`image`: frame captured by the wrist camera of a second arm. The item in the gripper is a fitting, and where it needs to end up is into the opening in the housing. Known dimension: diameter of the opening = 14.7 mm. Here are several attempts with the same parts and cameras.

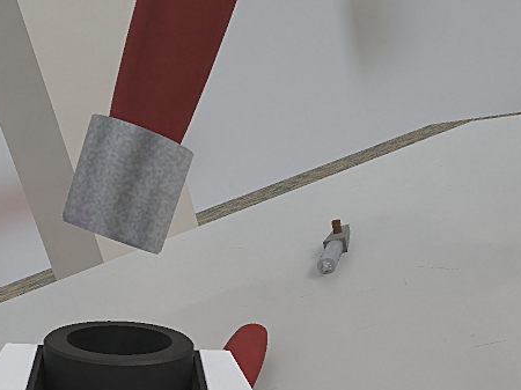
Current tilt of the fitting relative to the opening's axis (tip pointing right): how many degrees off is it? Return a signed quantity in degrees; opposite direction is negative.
-17

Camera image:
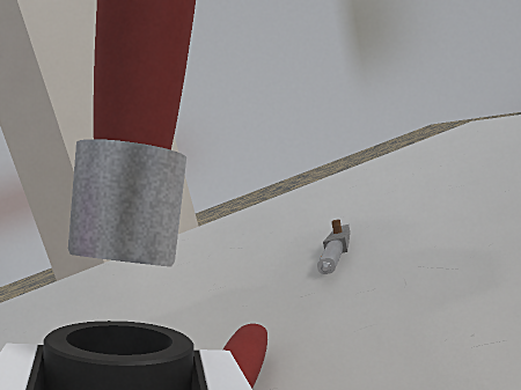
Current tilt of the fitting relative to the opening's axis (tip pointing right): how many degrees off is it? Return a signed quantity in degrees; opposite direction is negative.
-4

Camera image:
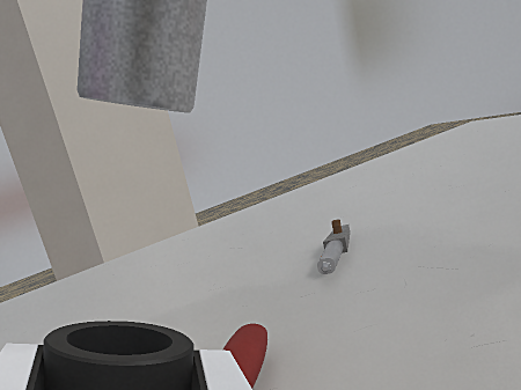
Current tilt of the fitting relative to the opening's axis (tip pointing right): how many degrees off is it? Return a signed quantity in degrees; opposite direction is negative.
-4

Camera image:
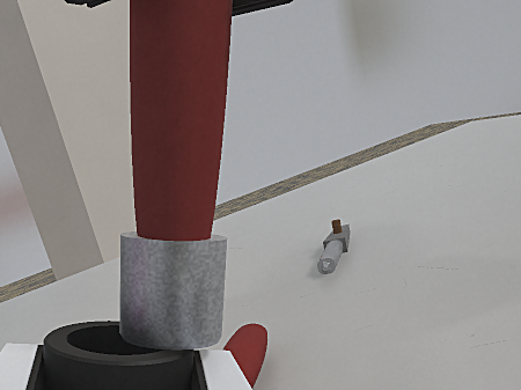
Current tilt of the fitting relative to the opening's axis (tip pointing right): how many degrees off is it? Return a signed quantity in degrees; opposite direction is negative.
1

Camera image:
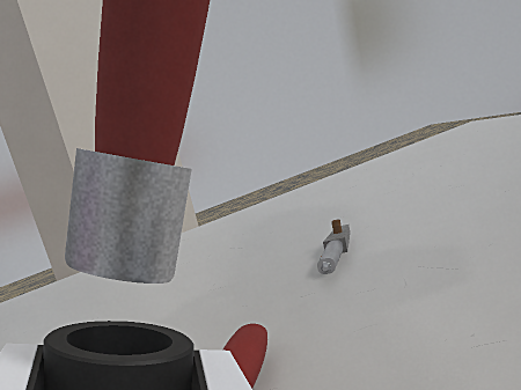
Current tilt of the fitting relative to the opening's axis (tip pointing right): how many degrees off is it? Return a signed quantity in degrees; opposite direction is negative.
-7

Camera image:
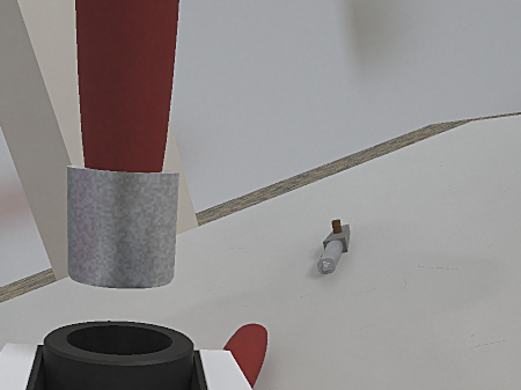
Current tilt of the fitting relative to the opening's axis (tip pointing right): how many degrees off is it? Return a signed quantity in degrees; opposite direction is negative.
0
